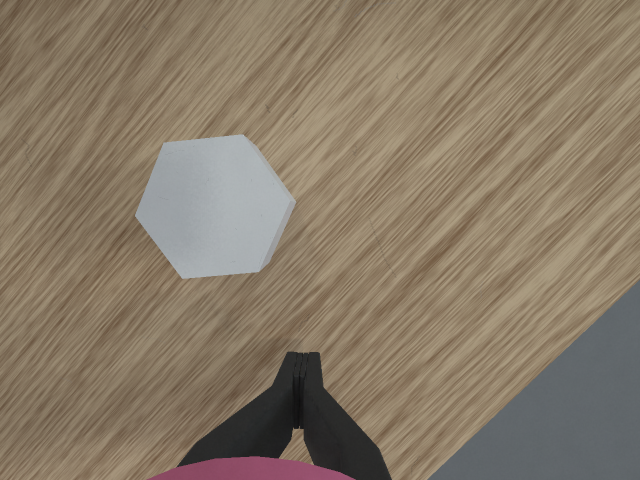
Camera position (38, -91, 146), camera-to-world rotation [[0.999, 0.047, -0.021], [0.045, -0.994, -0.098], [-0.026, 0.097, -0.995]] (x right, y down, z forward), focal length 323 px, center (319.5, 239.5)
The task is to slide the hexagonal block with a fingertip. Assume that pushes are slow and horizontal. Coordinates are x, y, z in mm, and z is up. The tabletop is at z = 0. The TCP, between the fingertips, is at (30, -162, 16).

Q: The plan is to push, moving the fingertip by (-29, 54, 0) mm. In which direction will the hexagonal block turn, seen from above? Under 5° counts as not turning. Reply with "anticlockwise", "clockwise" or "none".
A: none
